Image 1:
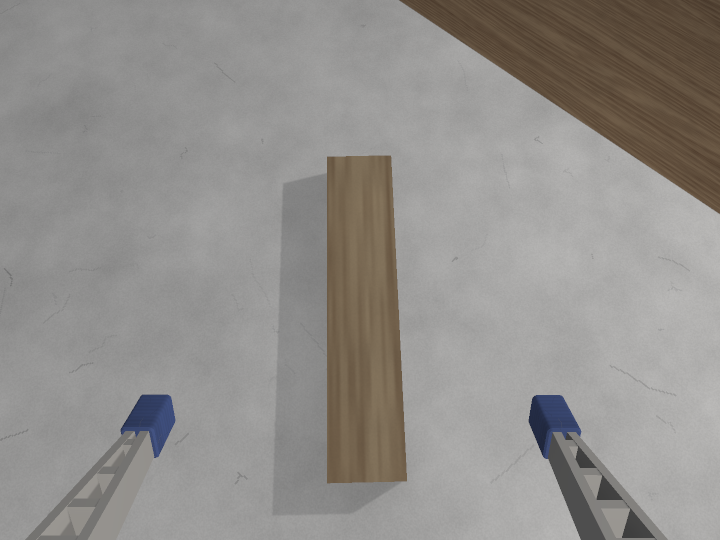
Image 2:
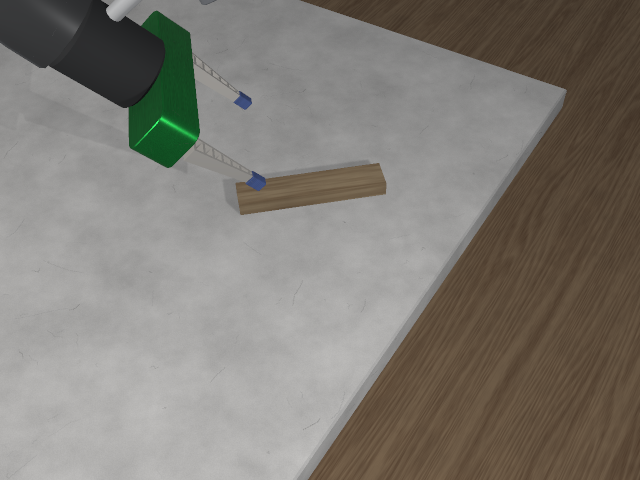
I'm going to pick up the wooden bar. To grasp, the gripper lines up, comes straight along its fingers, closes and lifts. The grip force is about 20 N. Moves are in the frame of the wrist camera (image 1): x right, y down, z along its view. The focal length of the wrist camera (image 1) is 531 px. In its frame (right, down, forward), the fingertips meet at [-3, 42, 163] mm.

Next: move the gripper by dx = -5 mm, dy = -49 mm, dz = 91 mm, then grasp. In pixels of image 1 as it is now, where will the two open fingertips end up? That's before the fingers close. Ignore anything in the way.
[229, 256] and [458, 256]

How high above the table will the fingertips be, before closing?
7 mm

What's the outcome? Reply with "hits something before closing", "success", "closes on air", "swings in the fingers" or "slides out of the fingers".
success

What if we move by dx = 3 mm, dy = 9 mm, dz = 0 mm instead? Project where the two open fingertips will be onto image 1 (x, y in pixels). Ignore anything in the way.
[183, 438] and [539, 439]

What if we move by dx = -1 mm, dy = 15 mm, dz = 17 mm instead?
[188, 439] and [511, 440]

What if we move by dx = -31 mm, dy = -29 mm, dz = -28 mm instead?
[12, 323] and [441, 323]

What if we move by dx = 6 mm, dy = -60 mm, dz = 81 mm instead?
[249, 231] and [486, 231]

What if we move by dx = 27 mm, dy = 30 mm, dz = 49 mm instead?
[283, 450] and [557, 450]

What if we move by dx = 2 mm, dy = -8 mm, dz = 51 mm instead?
[222, 355] and [493, 355]

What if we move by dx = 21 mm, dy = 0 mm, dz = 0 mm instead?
[241, 408] and [596, 408]

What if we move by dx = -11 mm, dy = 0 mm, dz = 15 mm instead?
[155, 396] and [481, 397]
